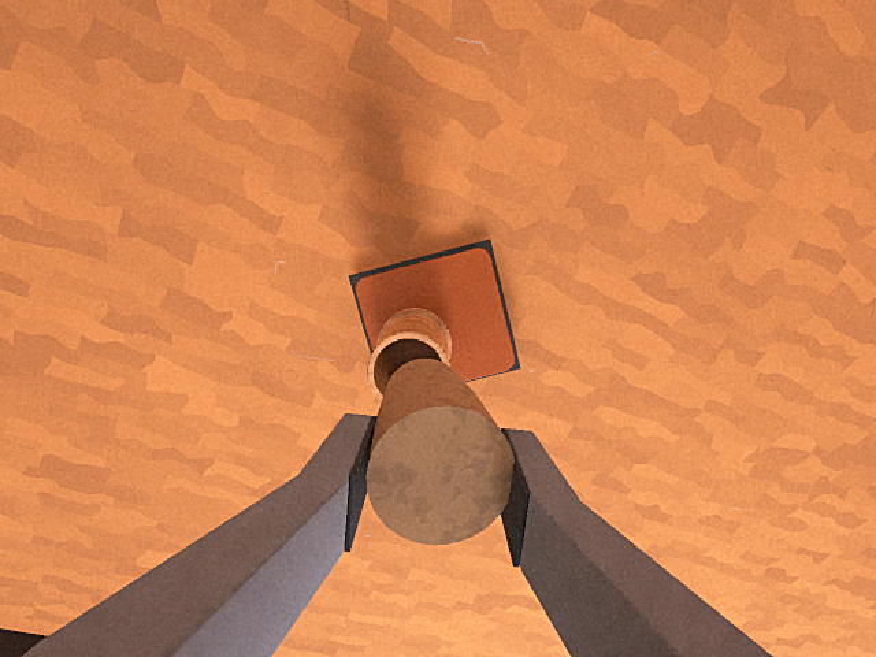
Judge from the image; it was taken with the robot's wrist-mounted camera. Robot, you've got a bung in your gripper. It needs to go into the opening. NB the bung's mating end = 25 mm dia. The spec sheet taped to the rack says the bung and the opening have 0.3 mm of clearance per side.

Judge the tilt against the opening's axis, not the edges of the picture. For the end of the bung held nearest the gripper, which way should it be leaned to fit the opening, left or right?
left

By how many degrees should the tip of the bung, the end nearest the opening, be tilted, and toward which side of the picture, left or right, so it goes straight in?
6.0° to the right

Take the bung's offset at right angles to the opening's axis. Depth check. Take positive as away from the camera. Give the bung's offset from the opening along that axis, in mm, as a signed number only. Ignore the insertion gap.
-6

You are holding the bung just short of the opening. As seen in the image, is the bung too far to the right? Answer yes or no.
Yes

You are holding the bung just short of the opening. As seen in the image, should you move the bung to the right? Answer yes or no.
No

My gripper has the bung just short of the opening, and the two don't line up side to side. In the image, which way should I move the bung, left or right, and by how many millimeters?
Left, 6 mm
